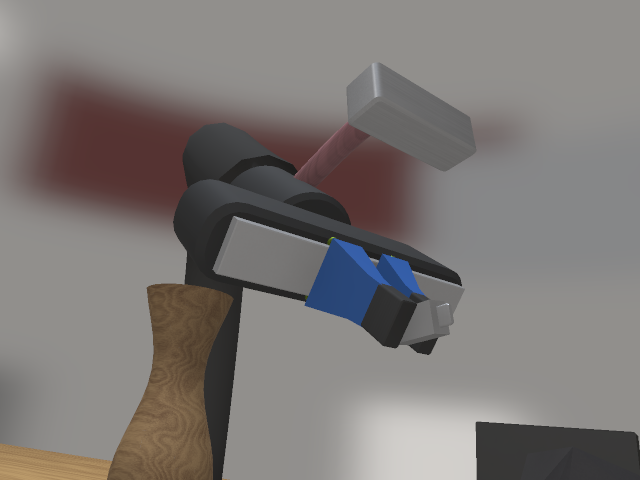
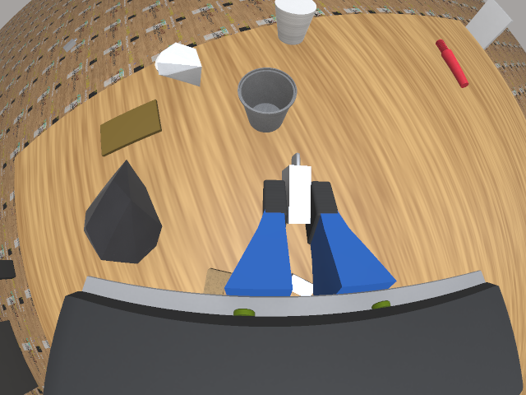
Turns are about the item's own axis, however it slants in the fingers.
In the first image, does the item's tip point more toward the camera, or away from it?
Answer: toward

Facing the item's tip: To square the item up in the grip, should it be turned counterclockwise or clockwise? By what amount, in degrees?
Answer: 7.1 deg clockwise
